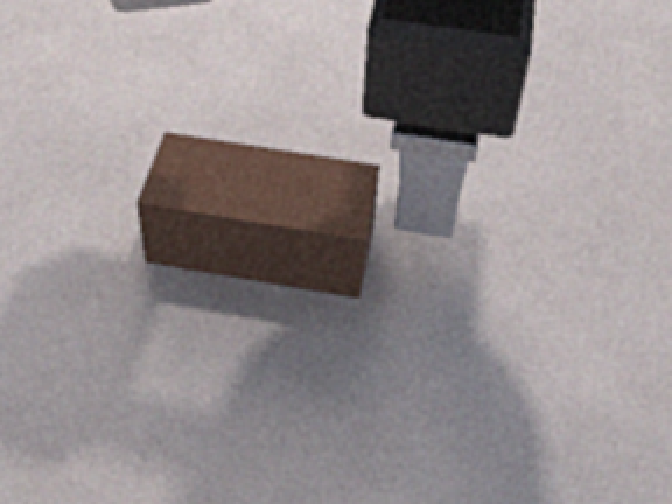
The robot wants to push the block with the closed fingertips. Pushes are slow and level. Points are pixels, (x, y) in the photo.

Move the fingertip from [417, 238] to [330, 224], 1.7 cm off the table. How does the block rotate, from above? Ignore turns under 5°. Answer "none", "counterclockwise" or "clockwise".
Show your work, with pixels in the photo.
In the photo, it goes mostly left.
The center of mass is at [261, 214].
The push's line passes through the center of mass.
Pushing left, through the center of mass, slides it with almost no turn.
Answer: none
